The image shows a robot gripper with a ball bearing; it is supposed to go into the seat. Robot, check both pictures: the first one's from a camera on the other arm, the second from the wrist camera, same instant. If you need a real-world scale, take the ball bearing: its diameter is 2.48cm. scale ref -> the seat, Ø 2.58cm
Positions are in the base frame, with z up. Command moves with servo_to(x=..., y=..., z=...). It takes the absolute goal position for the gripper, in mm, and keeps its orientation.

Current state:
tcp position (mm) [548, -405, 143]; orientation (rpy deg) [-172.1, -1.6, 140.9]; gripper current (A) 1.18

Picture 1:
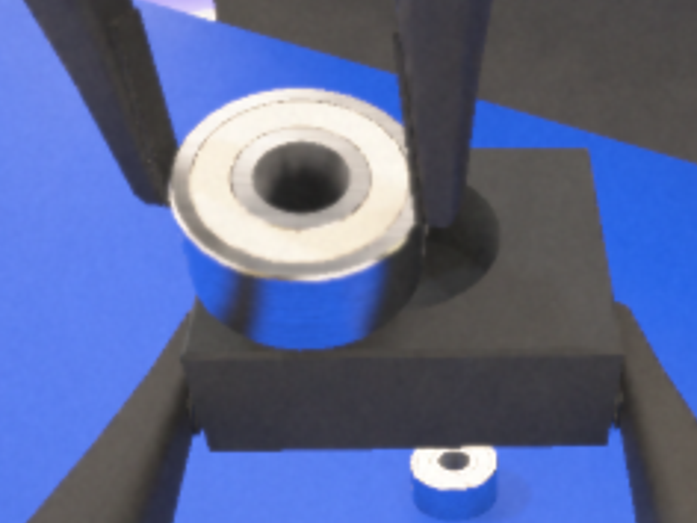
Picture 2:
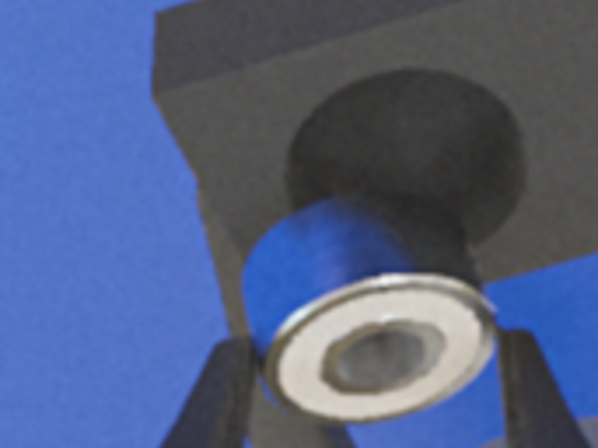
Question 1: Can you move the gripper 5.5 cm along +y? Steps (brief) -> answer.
Now at [548, -405, 143]
Move by [0, 55, 0]
x: 548 + 0 = 548
y: -405 + 55 = -350
z: 143 + 0 = 143
Answer: servo_to(x=548, y=-350, z=143)
